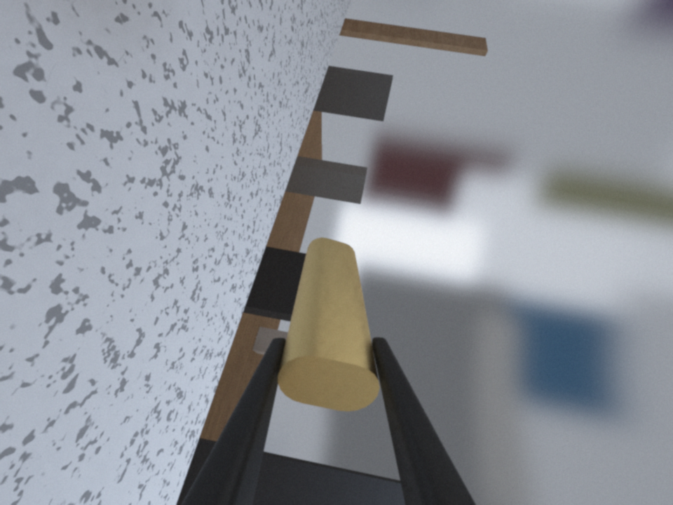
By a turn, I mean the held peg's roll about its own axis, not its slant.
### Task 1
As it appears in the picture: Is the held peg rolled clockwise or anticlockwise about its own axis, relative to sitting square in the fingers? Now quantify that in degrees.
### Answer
16 degrees clockwise
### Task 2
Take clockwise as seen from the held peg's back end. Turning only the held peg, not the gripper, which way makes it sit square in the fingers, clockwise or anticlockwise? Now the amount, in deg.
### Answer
16 degrees anticlockwise
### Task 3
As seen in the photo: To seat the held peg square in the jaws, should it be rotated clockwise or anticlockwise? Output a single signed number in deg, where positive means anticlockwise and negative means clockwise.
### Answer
16
